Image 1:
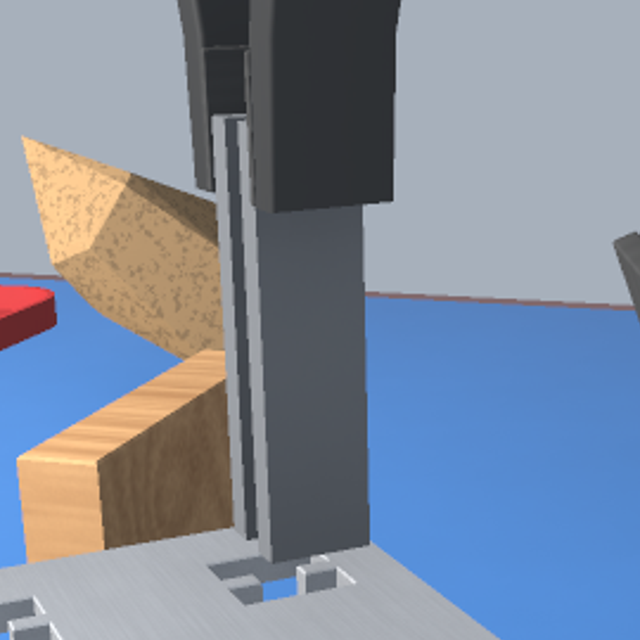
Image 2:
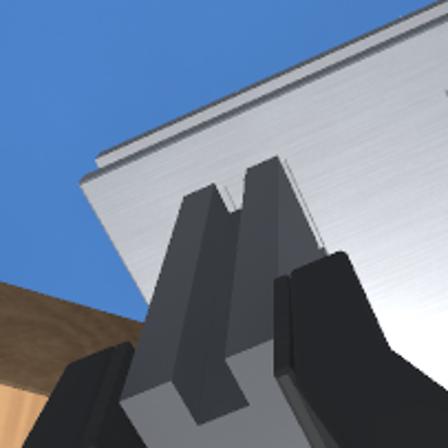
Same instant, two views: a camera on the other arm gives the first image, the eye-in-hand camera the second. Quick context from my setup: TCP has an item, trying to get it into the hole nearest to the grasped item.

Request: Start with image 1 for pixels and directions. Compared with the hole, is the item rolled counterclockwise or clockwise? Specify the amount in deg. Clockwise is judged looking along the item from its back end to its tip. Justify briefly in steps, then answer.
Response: Across its tip, its midline runs from (252, 546) to (348, 528)
Matched to the hole, that would run from (252, 546) to (348, 528)
So it's rolled about 0°
So: 0 deg
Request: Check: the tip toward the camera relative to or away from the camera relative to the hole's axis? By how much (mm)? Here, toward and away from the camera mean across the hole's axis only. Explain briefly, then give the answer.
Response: Image 1: tip at (301, 537), hole at (279, 573)
Image 2: tip at (252, 221), hole at (257, 230)
Let g be the gap along the axis, d the offset away from image 1's camera, and s the offset to the right in image 1
s ≈ 3.9 mm
In image 1 it looks 5.9 mm out along the axis: 0.92 g + 0.38 d = 5.9
In image 2 it looks -0.9 mm across the axis (right is positive): -0.99 d - 0.12 s = -0.9
Solving: g = 6.2 mm, d = 0.4 mm
So: 0.4 mm away
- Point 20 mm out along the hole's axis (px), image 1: (274, 462)
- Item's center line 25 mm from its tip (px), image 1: (295, 396)
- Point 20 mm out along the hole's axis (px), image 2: (254, 271)
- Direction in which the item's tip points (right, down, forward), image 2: [-0.05, -0.44, 0.89]
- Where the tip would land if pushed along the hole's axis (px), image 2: (253, 210)
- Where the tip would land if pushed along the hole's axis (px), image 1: (302, 571)
